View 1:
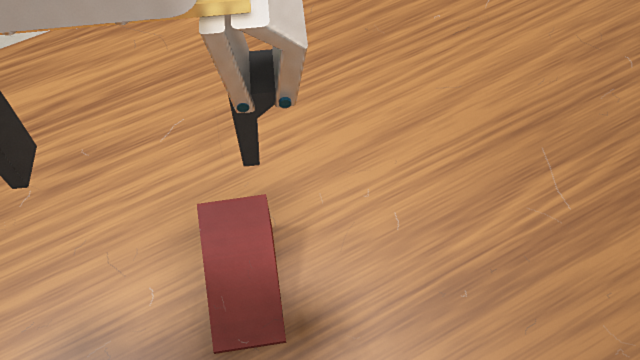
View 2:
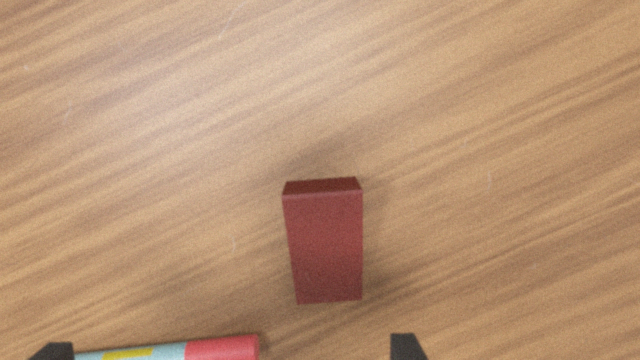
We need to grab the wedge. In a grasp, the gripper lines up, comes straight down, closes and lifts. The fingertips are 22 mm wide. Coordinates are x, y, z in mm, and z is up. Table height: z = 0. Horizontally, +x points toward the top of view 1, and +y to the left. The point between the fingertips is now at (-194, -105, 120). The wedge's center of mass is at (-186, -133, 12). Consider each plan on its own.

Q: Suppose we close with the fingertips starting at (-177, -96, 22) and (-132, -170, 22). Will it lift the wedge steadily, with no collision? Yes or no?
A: No

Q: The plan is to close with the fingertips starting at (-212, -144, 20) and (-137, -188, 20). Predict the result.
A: It slips out of the fingers as they lift.

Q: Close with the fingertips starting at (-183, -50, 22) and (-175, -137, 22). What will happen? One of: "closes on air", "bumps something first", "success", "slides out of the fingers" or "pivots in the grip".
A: bumps something first

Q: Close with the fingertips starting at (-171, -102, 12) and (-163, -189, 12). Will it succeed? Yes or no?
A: Yes

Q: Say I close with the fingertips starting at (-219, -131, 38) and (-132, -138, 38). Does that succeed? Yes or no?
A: No

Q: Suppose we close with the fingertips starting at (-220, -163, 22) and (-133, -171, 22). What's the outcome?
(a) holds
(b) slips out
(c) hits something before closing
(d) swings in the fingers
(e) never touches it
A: e

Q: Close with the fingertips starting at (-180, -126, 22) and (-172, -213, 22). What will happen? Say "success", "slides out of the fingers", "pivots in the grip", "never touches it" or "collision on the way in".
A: collision on the way in
